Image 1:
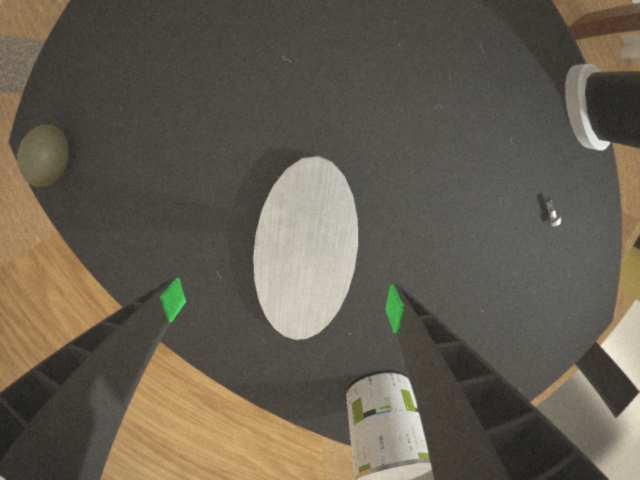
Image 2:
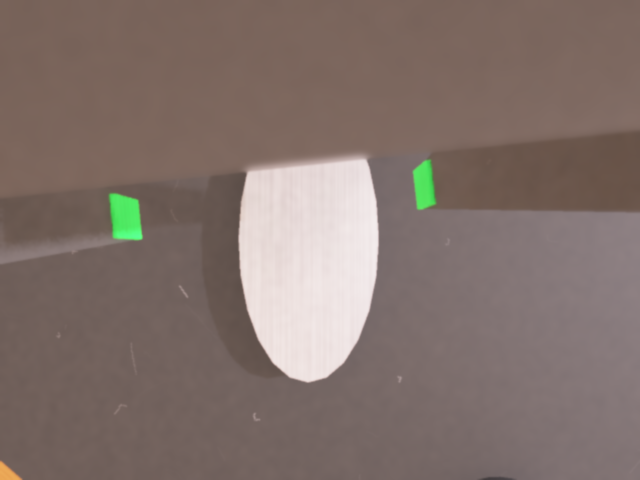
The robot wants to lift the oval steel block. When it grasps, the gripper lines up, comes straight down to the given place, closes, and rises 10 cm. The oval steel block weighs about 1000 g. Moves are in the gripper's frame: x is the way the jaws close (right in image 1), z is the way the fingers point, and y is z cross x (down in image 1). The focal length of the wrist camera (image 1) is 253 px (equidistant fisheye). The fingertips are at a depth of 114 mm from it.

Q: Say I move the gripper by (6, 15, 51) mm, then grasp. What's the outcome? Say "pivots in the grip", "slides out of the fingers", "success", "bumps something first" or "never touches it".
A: never touches it

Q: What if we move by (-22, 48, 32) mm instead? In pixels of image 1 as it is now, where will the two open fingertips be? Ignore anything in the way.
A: (191, 319) and (332, 328)

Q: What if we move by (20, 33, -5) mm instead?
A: (226, 346) and (412, 348)

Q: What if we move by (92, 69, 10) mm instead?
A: (352, 371) and (480, 356)

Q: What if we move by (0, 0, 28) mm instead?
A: (203, 264) and (375, 269)

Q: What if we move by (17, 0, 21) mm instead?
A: (225, 271) and (407, 274)

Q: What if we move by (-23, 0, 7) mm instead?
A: (155, 279) and (339, 289)

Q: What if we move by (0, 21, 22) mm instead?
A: (205, 299) and (373, 305)

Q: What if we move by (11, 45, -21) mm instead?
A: (208, 382) and (399, 387)
